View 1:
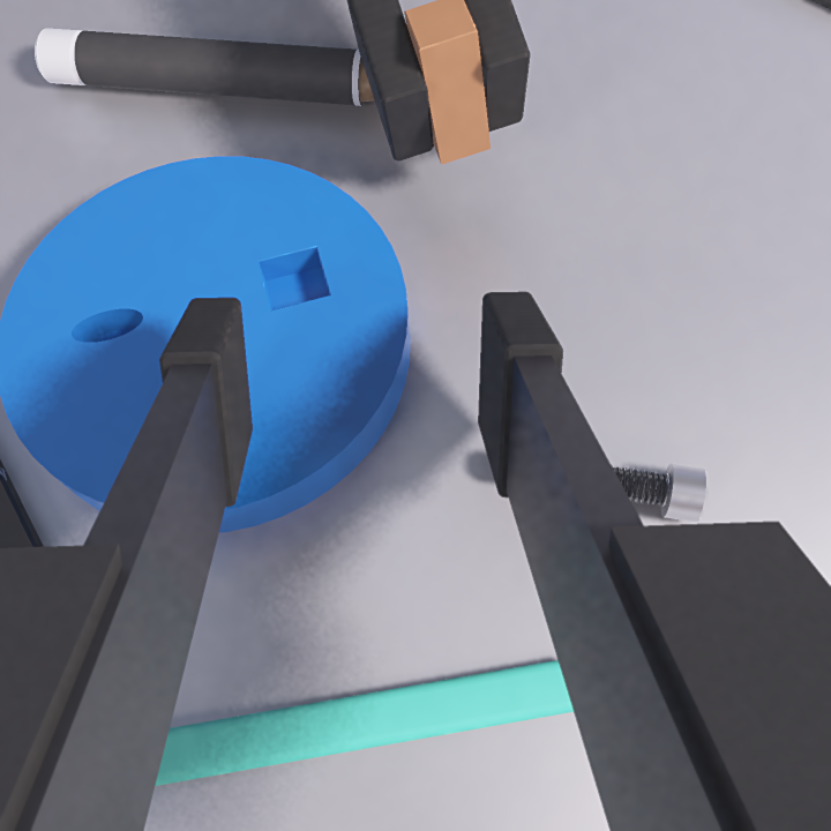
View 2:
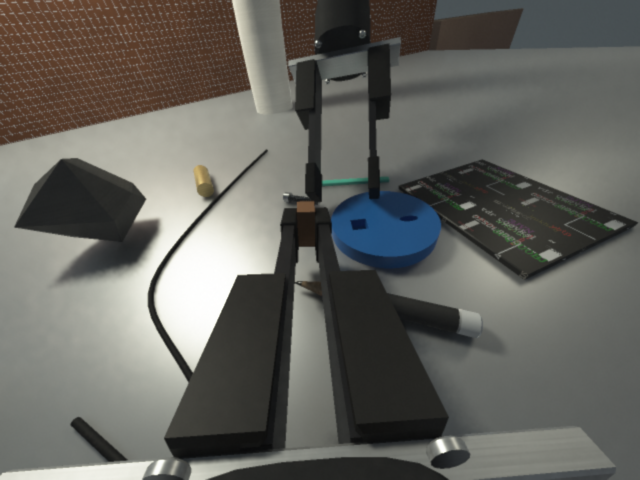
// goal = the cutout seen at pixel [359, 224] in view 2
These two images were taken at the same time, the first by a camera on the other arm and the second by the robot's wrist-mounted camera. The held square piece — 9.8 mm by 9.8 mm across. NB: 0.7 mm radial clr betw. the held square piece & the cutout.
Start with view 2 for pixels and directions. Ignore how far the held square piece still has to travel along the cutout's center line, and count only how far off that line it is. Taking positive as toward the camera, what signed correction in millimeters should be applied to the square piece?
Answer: -20.3 mm
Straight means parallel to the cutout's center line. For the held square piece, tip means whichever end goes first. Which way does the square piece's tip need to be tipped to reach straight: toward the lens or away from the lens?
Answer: Toward the lens, by 2°.
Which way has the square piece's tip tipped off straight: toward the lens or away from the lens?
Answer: Away from the lens, by 2°.
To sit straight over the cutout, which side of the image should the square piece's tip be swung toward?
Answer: Right
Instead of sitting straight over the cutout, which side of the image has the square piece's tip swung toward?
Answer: Left
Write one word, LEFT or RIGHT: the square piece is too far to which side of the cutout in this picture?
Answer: LEFT
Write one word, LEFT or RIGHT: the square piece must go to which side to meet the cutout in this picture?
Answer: RIGHT
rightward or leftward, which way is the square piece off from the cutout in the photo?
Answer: leftward
